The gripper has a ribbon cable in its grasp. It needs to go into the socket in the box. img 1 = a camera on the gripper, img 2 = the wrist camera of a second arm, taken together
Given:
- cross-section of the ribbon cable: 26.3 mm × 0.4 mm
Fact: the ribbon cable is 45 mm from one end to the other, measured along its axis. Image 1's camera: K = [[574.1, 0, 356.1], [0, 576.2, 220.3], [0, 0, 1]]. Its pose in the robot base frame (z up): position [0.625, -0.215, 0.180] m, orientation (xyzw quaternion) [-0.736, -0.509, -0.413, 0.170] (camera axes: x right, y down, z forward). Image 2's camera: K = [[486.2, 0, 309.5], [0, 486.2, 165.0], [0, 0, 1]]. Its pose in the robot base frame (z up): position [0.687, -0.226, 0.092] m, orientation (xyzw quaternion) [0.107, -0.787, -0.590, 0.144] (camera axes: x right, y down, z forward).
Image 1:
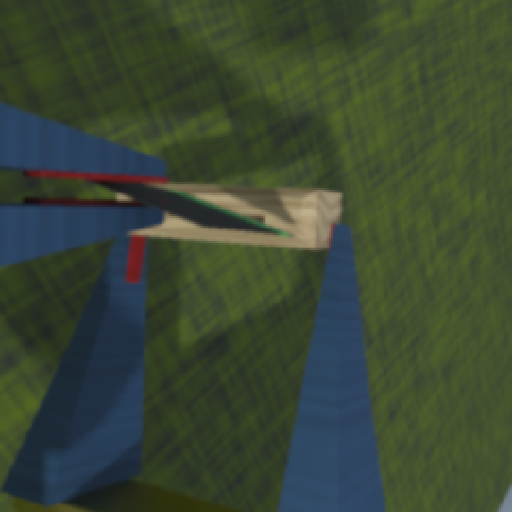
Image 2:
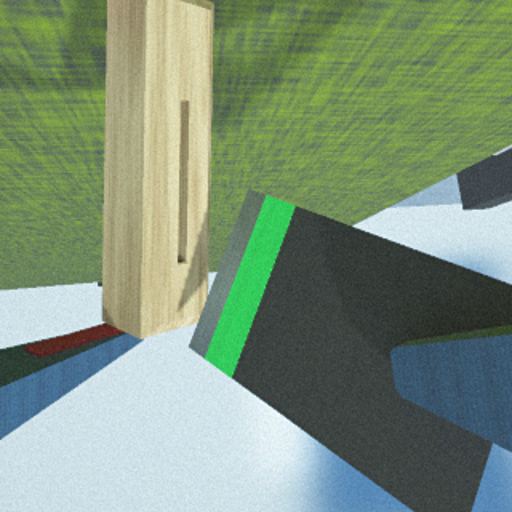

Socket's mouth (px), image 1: (213, 215)
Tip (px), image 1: (239, 214)
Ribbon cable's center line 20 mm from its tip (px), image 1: (198, 207)
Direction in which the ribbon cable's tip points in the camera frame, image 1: [0.17, 0.06, 0.98]
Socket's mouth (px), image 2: (184, 181)
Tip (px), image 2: (219, 266)
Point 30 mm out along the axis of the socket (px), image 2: (320, 189)
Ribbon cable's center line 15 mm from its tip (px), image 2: (289, 304)
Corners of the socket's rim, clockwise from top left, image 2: (181, 99), (190, 100), (187, 261), (178, 263)
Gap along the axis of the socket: 9.2 mm
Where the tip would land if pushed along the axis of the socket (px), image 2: (185, 258)
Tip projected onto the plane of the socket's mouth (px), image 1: (261, 215)
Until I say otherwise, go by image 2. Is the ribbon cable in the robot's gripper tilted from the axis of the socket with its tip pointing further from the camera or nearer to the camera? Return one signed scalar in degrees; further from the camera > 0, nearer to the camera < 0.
-5
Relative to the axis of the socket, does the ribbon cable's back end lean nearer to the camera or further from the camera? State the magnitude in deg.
5° further
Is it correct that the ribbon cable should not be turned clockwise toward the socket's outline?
Yes
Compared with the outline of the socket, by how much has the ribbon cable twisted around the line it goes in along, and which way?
Clockwise, 17°.
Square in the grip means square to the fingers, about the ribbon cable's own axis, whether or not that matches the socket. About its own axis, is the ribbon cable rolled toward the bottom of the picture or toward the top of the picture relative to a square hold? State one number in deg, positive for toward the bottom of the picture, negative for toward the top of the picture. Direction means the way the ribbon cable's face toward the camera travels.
-18
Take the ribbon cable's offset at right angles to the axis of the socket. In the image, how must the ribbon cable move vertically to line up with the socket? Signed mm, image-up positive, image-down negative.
+12.9 mm
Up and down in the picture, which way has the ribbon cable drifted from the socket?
Down
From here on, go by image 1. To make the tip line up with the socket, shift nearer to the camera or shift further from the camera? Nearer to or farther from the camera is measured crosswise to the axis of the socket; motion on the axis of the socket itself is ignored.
Further
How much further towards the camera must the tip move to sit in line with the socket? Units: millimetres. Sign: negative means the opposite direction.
-13.3
